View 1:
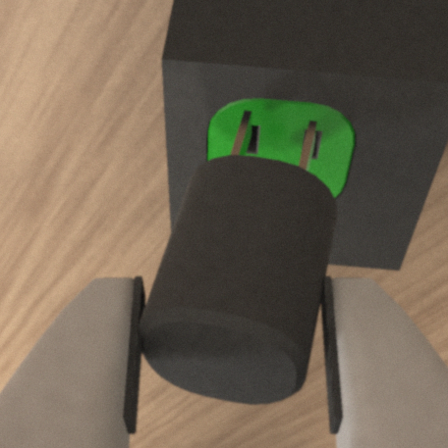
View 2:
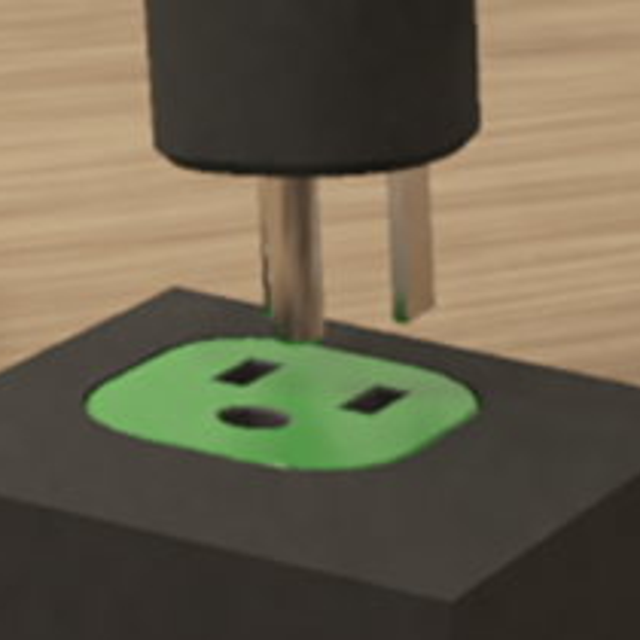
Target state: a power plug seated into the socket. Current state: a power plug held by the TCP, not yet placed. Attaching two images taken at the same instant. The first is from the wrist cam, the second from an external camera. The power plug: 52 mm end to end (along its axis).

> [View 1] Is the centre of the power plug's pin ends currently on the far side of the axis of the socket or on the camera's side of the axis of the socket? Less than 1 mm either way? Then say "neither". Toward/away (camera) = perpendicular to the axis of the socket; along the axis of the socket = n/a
Camera's side

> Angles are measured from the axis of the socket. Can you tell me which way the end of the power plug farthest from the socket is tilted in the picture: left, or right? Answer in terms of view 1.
Left

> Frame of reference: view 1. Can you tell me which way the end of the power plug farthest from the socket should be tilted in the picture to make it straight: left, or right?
Right

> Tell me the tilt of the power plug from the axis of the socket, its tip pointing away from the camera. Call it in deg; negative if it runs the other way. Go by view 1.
+2

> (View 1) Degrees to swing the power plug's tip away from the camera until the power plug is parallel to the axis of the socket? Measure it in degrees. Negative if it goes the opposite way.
-2
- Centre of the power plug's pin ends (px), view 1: (278, 145)
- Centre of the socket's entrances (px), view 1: (278, 159)
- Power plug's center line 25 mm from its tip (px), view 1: (253, 240)
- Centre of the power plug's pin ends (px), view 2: (326, 326)
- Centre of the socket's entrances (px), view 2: (284, 400)
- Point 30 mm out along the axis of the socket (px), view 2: (305, 66)
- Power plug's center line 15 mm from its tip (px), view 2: (318, 160)
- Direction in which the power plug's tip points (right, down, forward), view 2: [0.04, 0.94, 0.34]
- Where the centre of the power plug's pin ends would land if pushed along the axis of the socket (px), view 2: (323, 374)
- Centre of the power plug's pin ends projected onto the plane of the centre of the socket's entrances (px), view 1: (279, 129)

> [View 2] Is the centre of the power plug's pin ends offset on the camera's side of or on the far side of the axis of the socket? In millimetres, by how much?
Far side, 8.1 mm

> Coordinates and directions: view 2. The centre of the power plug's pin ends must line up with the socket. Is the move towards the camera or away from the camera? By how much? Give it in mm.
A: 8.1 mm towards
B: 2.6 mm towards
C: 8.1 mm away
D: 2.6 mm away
A
